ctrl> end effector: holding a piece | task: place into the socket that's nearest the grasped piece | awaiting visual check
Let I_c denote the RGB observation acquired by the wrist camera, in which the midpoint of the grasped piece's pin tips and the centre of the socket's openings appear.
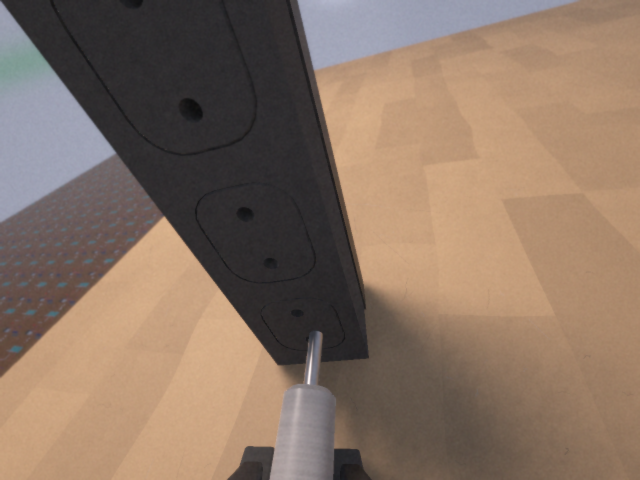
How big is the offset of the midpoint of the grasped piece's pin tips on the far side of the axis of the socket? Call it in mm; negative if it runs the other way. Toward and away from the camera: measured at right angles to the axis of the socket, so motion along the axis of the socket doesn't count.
-6.1

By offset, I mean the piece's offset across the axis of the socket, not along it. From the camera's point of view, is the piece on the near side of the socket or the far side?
The near side.

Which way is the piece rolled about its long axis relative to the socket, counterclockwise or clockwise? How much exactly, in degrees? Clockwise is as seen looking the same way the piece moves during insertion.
clockwise, 17°

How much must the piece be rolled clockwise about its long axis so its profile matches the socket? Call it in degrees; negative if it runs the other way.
-17

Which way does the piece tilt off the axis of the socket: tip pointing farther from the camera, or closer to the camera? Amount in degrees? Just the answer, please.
closer, 3°

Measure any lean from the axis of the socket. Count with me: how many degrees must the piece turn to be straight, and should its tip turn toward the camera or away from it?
3 degrees, away from the camera.

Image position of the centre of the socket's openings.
[304, 327]

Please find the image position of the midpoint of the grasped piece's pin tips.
[315, 346]

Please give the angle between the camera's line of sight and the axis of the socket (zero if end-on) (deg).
59°

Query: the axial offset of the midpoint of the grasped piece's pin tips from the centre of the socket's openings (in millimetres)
10.9 mm

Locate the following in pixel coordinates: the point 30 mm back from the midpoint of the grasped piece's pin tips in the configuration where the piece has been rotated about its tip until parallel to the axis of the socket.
[308, 453]

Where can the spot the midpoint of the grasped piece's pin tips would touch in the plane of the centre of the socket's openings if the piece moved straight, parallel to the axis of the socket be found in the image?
[316, 319]
